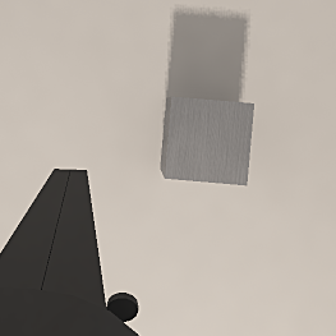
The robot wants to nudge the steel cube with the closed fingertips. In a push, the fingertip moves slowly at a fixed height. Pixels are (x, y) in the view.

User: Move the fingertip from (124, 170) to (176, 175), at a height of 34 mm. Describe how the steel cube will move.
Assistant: It slides, and turns counterclockwise by about 15° (seen from above).

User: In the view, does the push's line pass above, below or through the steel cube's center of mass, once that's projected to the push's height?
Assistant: Below it

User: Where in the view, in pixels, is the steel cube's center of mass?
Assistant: (203, 138)
